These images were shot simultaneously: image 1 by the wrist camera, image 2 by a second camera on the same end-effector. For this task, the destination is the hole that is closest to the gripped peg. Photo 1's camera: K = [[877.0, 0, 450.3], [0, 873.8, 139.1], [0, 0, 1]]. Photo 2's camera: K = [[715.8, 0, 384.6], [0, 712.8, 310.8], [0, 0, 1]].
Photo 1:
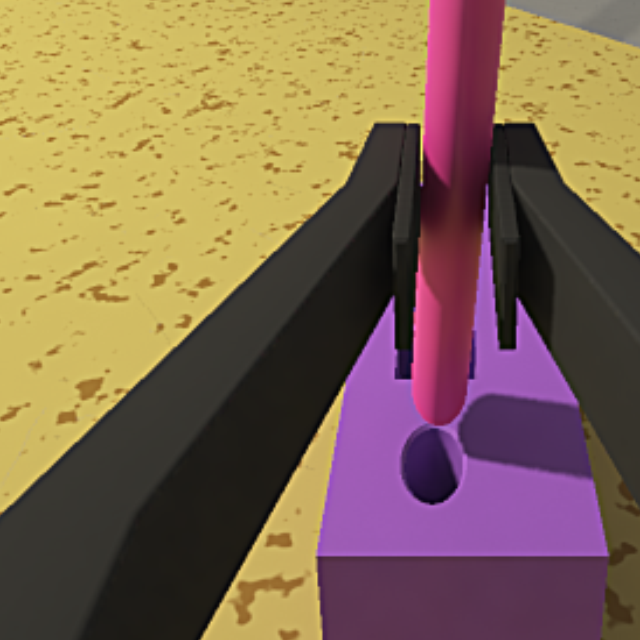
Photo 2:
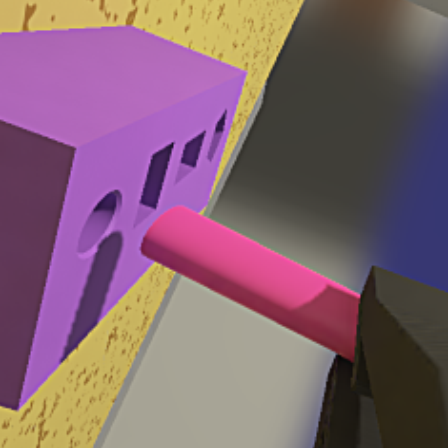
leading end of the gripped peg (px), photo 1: (439, 384)
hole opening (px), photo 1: (433, 461)
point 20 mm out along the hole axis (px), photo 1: (432, 365)
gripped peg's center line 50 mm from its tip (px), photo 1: (456, 153)
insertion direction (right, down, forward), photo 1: [0.00, 0.92, 0.39]
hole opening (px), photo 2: (101, 223)
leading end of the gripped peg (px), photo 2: (165, 231)
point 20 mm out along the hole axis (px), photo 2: (216, 264)
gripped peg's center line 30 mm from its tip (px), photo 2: (312, 304)
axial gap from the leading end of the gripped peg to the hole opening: 9 mm
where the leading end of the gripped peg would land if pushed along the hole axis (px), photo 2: (119, 214)
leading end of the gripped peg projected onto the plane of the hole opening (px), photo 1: (439, 423)
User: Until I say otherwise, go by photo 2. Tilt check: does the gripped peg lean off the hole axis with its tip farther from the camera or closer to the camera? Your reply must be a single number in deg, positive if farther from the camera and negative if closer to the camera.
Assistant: 9
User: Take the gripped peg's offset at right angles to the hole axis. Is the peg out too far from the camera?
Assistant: Yes
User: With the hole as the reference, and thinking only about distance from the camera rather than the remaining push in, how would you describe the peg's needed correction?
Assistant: Closer to the camera
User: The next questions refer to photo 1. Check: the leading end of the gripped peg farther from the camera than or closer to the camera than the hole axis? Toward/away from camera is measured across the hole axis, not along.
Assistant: farther
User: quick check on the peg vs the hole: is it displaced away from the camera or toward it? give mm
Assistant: away from the camera, 9 mm
